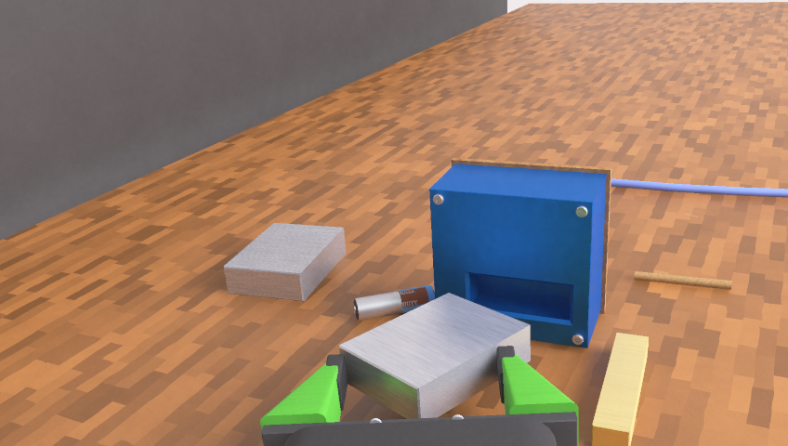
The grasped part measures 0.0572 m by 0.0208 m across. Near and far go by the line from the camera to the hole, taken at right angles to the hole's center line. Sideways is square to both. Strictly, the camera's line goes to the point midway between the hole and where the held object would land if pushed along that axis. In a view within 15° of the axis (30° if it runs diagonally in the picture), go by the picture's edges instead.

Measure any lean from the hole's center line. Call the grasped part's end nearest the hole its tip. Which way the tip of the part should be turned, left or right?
It should be turned to the left.
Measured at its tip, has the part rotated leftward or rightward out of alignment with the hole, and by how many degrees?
Rightward, 23°
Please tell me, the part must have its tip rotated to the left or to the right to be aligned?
To the left.
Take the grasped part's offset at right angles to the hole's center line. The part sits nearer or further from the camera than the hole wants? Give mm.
Further, 3.3 mm.
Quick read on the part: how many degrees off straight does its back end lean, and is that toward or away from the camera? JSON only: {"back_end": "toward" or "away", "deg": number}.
{"back_end": "away", "deg": 11}
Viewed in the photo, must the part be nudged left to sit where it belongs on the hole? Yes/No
No
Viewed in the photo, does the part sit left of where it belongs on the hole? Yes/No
Yes
